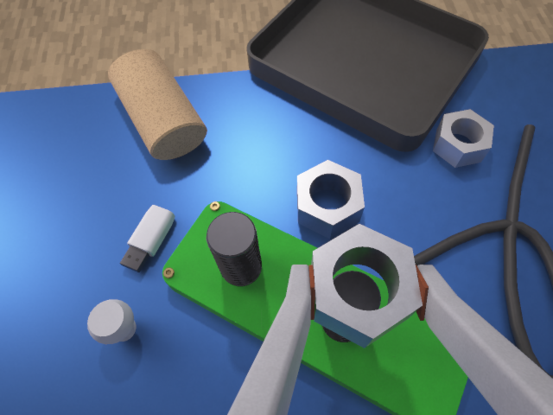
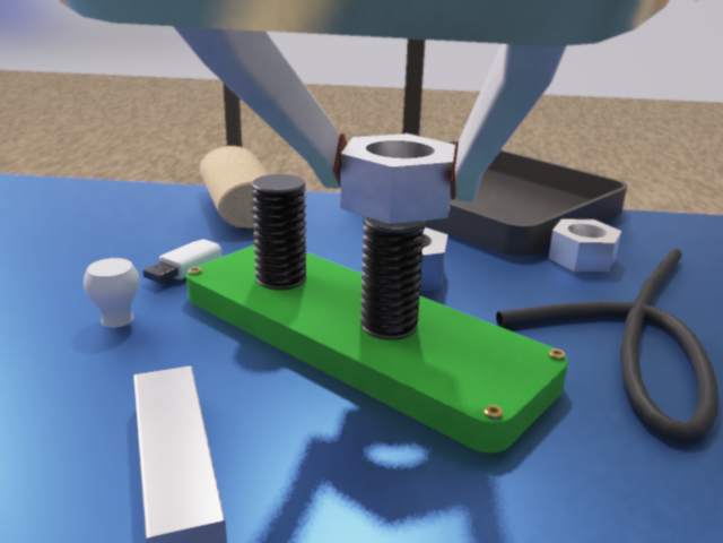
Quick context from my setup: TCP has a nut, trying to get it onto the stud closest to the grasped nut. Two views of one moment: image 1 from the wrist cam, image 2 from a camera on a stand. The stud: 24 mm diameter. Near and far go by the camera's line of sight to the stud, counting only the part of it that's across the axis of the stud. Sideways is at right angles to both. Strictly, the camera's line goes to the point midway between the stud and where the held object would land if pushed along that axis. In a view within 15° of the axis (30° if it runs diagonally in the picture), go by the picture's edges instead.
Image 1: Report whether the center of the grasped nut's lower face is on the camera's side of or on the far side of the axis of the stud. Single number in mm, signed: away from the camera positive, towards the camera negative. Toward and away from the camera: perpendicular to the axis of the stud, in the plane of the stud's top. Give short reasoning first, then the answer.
Image 1: leading end at (358, 292), stud at (354, 295)
Image 2: leading end at (397, 203), stud at (394, 218)
Let g be the gap along the axis, d the offset away from image 1's camera, and s the offset to the right in image 1
s ≈ 1.0 mm
In image 1 it looks 1.8 mm out along the axis: 0.3 g + 0.95 d - 0.01 s = 1.8
In image 2 it looks 5.6 mm out along the axis: 0.93 g + 0.28 d - 0.21 s = 5.6
Solving: g = 6.3 mm, d = -0.1 mm
Answer: -0.1

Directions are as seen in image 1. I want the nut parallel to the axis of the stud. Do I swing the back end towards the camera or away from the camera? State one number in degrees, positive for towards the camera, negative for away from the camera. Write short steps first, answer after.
If it were straight, the nut would be seen about 18° from end-on
It's seen about 18° from end-on
Its back end leans 18 - 18 = 0°
Answer: 0
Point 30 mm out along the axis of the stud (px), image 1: (364, 273)
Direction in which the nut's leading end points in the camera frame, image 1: [0.01, 0.46, 0.89]
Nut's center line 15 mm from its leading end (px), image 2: (399, 163)
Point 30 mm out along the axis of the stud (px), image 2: (398, 139)
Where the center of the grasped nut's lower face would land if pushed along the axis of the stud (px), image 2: (396, 218)
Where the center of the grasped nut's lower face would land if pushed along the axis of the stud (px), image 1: (356, 296)

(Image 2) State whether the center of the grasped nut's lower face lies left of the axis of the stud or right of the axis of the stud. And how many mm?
0.8 mm right
